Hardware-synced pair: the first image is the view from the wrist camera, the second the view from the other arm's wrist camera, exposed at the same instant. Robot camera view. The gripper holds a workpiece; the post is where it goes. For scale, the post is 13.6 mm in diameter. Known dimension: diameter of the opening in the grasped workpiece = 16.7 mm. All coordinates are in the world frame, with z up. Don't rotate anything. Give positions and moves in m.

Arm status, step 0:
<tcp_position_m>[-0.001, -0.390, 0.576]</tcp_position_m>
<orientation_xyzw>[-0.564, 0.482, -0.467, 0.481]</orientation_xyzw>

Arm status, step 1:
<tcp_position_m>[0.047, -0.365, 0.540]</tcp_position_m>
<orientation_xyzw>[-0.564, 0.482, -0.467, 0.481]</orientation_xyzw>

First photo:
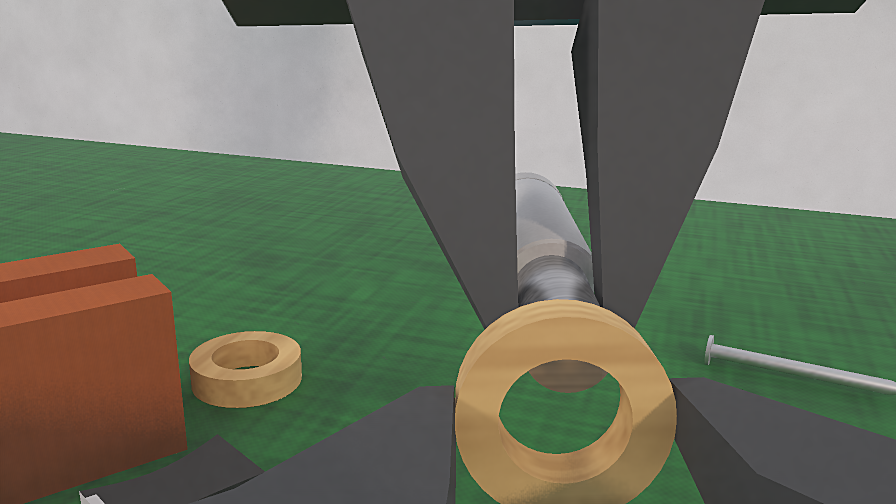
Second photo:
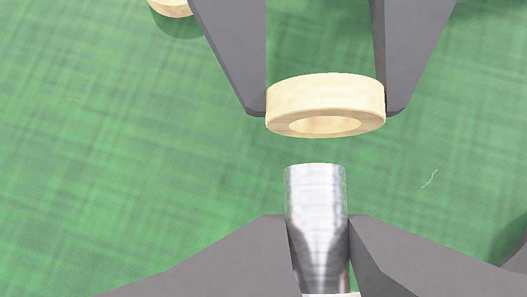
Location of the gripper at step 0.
[-0.001, -0.390, 0.576]

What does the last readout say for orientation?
[-0.564, 0.482, -0.467, 0.481]

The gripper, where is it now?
[0.047, -0.365, 0.540]
